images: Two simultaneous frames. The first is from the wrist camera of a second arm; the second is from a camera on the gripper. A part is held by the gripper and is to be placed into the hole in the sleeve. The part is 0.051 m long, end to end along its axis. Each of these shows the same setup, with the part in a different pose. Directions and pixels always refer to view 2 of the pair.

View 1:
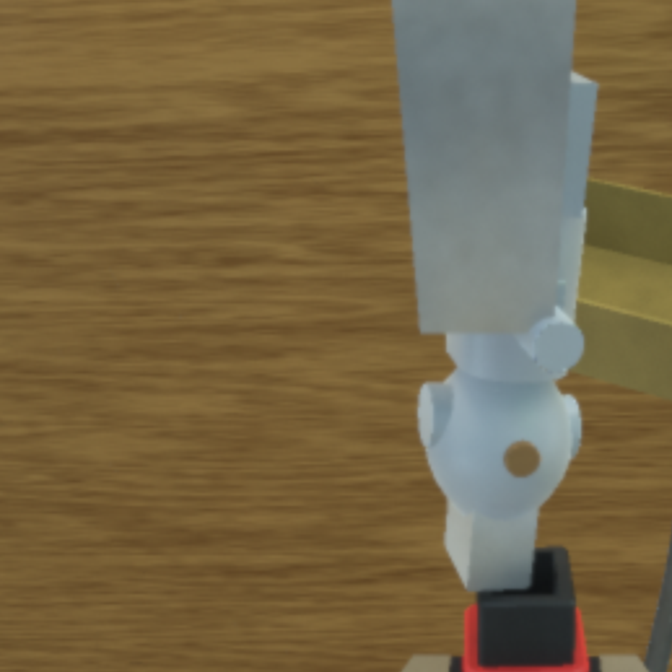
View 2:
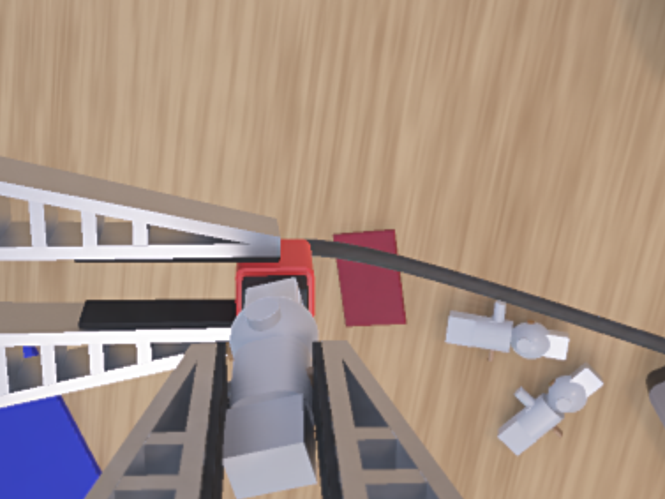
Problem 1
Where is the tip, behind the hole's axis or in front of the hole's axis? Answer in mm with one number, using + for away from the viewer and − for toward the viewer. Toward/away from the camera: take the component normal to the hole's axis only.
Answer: -4.1

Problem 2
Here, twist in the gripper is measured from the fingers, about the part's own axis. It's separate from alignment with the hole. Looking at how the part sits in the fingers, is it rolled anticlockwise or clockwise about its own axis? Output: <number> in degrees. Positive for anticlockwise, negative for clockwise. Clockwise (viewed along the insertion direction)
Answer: +14
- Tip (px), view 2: (275, 296)
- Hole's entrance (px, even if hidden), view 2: (275, 313)

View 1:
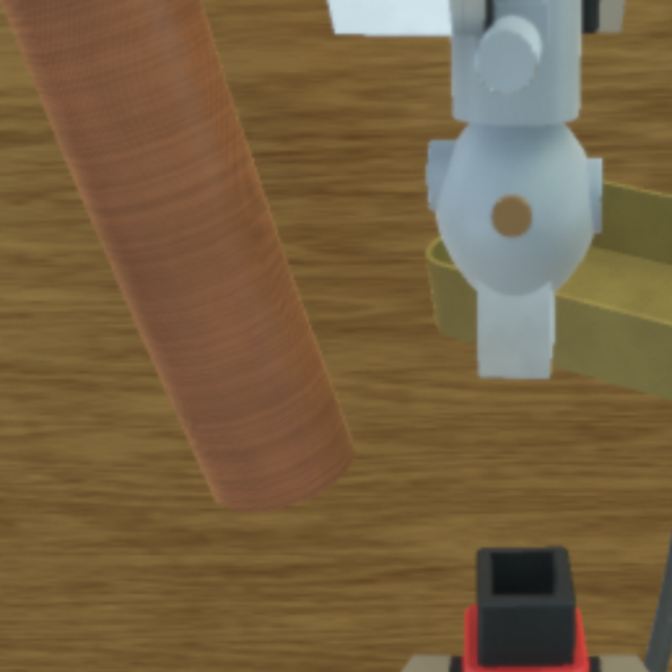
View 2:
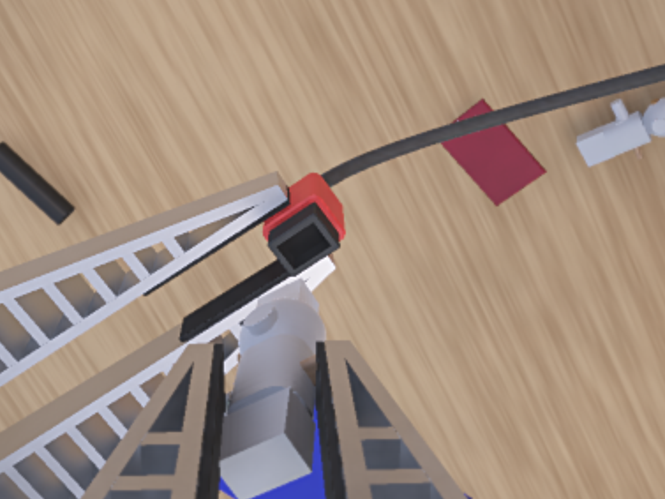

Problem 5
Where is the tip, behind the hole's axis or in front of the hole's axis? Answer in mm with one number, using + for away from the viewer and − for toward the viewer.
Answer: +1.2

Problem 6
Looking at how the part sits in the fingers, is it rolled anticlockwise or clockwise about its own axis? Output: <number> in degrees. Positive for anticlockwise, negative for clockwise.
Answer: +30
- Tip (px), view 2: (288, 300)
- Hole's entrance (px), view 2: (303, 246)
